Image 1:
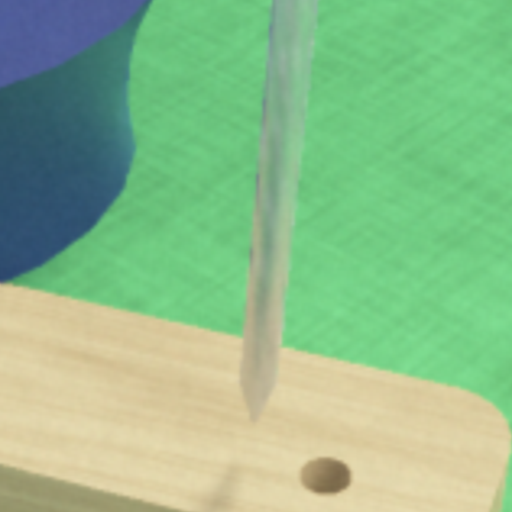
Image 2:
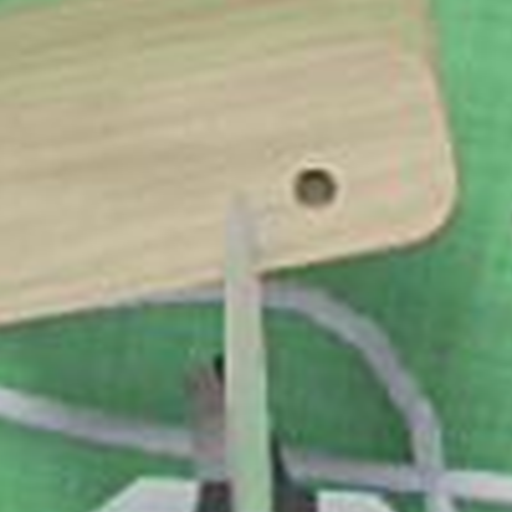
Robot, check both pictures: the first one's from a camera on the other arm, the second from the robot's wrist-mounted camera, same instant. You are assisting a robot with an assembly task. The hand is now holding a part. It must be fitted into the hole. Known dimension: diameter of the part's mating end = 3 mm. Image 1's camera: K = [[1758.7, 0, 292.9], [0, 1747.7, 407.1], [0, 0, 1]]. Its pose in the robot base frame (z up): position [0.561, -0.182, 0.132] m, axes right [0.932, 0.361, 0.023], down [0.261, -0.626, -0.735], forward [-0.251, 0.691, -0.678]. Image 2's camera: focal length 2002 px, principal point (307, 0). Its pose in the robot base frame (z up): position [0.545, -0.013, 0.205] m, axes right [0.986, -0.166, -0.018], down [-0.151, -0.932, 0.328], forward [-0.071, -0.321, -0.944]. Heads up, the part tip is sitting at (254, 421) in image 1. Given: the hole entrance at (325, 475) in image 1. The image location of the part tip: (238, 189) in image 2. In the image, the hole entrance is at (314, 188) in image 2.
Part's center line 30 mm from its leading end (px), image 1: (284, 110)
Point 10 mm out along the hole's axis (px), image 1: (330, 381)
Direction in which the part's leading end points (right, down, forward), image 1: [-0.08, 0.71, 0.70]
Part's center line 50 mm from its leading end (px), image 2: (250, 489)
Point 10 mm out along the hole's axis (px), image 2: (313, 235)
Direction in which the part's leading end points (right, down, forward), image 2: [-0.05, -0.32, 0.95]
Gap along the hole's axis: 1.9 mm
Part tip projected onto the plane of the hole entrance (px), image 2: (239, 181)
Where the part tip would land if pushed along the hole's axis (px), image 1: (253, 438)
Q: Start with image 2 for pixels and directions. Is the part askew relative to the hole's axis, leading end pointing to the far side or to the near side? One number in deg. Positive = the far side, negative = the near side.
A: 1
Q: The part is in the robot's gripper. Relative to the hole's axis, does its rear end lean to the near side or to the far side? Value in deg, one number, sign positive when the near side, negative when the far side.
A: 1
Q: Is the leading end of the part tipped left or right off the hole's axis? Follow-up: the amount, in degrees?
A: Left, 4°
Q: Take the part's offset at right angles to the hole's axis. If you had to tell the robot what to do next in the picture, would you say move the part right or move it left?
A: I'd say move it right.
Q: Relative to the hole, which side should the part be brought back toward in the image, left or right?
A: Right
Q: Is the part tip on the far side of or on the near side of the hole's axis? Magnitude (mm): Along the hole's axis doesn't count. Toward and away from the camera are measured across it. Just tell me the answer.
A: Near side, 0.2 mm
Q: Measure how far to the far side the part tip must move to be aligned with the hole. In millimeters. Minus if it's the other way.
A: 0.2
